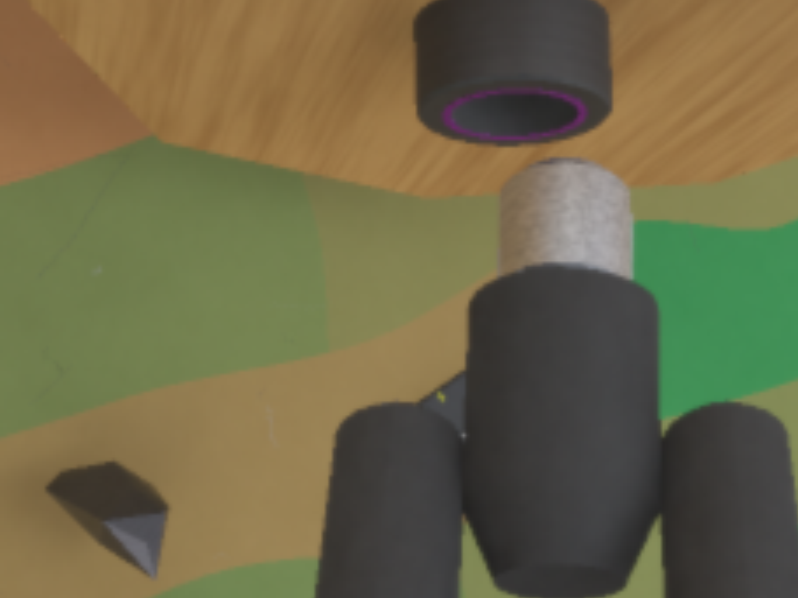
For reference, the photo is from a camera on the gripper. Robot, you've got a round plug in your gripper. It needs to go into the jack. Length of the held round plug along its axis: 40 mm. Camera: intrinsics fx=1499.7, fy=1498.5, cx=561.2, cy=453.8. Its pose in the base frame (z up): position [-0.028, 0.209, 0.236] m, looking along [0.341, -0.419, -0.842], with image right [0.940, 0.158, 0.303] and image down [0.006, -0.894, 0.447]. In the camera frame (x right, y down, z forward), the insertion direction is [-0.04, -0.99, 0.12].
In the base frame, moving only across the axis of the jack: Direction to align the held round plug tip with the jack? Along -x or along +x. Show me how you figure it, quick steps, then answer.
Move right ≈ -4.7 mm, along [0.94, 0.19, 0.28]
Move to the far side ≈ 4.6 mm, along [0.34, -0.53, -0.78]
x: -4.7 × 0.94 + 4.6 × 0.34 = -2.9 mm
So: -x
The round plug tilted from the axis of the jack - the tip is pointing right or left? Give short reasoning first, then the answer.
Tip at (565, 181)
30 mm back along its center line: (561, 473)
If it were straight, that would be at (577, 491)
The difference has a component of 16.4 px left
At about 10.94 px/mm, that's 16.4 / 10.94 = 1.5 mm
Its tail end leans asin(1.5 / 30) = 3° that way, so its tip points right
So: Right
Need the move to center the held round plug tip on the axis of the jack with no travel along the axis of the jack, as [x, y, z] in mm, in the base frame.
[-2.9, -3.3, -4.9]
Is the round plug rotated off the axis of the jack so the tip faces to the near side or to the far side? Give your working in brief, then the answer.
If it were straight, the round plug would be seen about 73° from end-on
It's seen about 59° from end-on
Its tail end leans 73 - 59 = 14° to the near side, so its tip points to the far side
So: Far side
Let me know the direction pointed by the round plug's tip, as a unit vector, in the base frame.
[0.13, 0.68, -0.72]
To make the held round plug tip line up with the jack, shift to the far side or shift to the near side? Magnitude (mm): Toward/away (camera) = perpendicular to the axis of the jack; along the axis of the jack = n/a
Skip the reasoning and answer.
Far side, 4.6 mm
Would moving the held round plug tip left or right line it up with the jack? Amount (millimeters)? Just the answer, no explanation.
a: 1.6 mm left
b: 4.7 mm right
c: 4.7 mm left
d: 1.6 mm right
c
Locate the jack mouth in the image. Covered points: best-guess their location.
(514, 115)
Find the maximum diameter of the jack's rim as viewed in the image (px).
128 px
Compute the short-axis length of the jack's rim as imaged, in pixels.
45 px
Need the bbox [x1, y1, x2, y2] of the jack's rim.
[450, 91, 578, 136]
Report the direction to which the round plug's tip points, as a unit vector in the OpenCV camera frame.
[0.01, -0.93, 0.36]
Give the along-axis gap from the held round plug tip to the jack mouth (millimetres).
8.5 mm
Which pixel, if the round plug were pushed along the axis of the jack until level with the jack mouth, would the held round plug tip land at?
(561, 97)
